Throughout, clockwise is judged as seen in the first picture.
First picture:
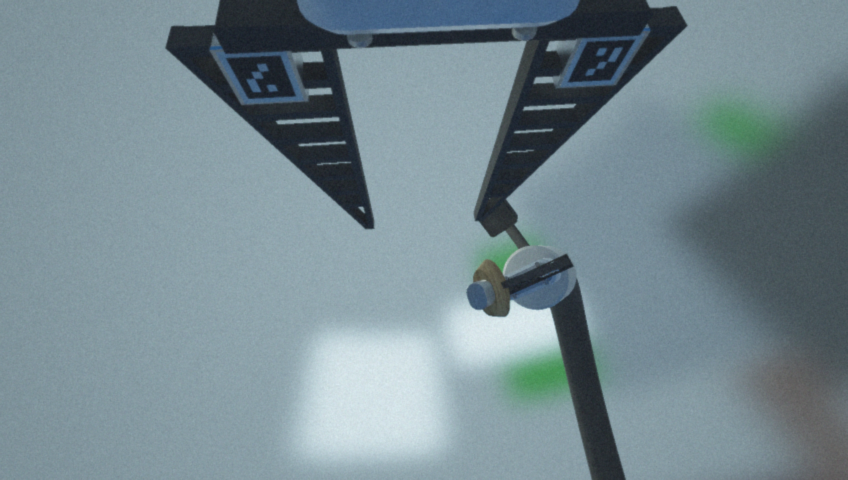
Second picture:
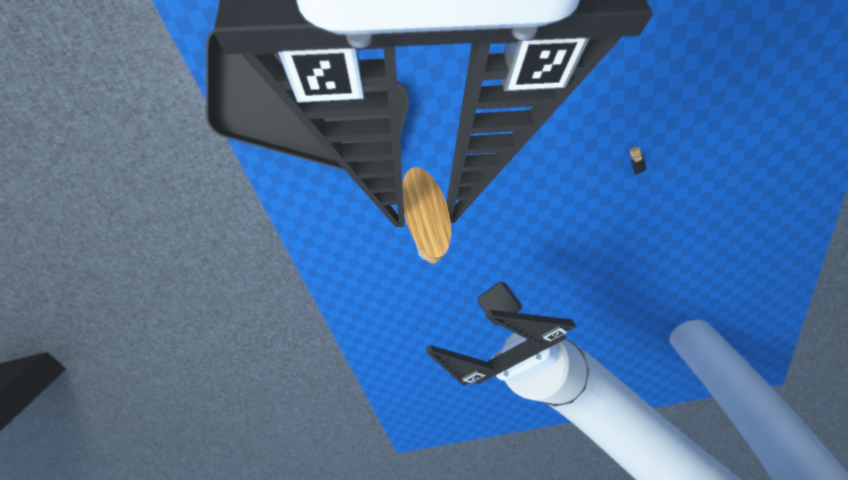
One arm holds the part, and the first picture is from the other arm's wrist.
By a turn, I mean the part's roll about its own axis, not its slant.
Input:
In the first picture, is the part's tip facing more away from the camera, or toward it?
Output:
Toward
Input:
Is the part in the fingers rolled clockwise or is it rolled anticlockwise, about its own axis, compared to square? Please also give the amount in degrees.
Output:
Clockwise, 8.9°
